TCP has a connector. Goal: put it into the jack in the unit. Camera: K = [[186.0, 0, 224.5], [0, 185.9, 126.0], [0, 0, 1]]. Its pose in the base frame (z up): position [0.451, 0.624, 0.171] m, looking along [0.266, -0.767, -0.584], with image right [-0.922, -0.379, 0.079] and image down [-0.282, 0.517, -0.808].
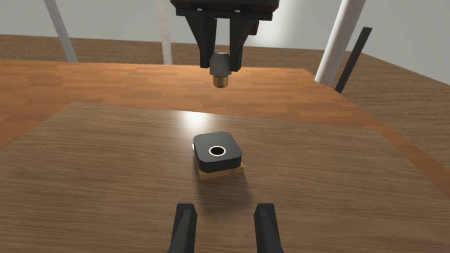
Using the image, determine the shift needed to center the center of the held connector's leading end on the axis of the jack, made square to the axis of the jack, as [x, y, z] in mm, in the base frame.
[-3.1, 11.8, 1.4]

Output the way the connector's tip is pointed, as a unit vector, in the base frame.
[-0.12, 0.10, -0.99]

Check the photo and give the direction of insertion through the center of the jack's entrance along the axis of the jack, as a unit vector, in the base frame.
[-0.08, 0.10, -0.99]

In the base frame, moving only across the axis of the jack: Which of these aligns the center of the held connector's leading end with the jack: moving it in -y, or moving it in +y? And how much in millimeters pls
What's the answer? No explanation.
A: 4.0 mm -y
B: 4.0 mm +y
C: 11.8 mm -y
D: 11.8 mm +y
D

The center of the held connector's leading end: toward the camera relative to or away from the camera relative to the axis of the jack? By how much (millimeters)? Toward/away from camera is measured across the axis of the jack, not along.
away, 12.2 mm

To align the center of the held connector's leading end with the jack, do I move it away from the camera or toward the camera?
toward

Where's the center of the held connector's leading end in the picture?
[220, 86]

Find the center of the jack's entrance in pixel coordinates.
[217, 150]

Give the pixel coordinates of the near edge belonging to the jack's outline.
[217, 155]

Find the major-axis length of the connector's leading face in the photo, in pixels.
10 px

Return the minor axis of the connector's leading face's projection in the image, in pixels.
3 px

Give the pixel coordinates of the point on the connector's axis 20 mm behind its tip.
[220, 67]

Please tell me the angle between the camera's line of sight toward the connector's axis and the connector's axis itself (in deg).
74°

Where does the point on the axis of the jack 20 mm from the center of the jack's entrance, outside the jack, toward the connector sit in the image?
[217, 137]

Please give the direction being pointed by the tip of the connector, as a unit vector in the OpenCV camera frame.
[-0.01, 0.89, 0.46]

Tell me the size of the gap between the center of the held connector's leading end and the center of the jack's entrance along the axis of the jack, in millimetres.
78.4 mm
